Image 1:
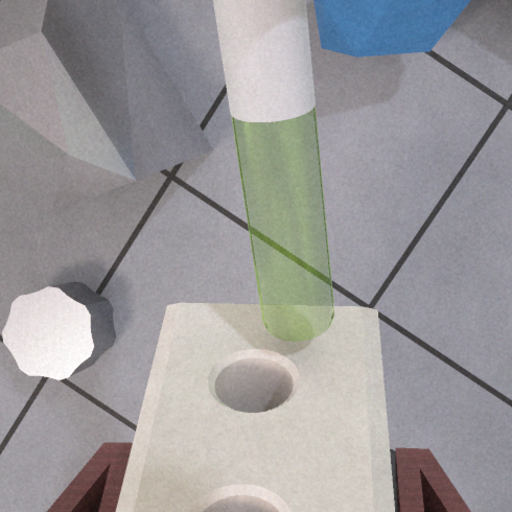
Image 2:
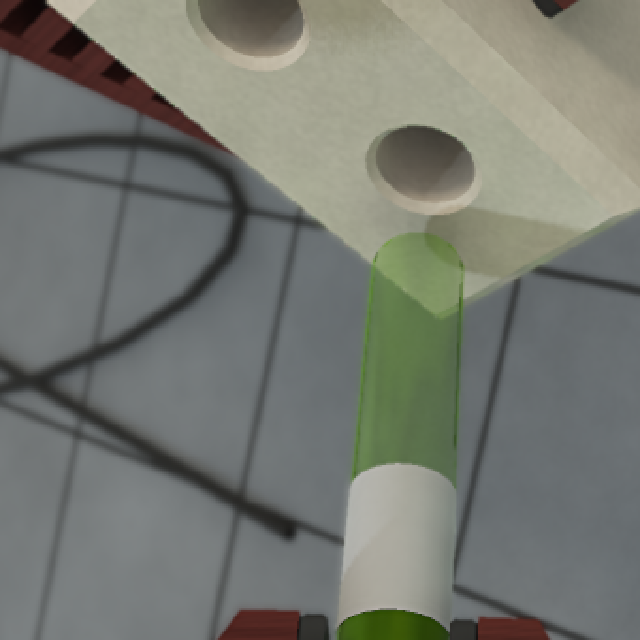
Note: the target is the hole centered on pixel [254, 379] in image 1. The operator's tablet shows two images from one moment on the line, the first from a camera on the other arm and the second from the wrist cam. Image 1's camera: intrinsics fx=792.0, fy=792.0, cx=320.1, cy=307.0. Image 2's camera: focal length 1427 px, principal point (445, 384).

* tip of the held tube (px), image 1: (299, 322)
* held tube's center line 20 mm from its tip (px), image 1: (278, 155)
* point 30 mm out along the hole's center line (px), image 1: (244, 129)
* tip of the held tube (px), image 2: (418, 262)
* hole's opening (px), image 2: (423, 171)
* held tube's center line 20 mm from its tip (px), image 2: (406, 444)
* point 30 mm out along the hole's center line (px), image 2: (339, 447)
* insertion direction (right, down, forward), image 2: [0.19, -0.76, 0.62]
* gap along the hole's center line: 4.0 mm
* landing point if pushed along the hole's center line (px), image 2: (427, 230)
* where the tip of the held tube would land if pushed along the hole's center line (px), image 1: (299, 349)
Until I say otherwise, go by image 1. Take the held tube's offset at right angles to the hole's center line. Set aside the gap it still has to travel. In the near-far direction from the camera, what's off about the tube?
It's too far from the camera.
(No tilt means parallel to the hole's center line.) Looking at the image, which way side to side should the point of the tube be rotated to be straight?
Left
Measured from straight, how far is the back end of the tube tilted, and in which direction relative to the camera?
7°, away from the camera
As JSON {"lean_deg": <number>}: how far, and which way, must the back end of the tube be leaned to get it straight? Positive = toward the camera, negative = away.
{"lean_deg": 7}
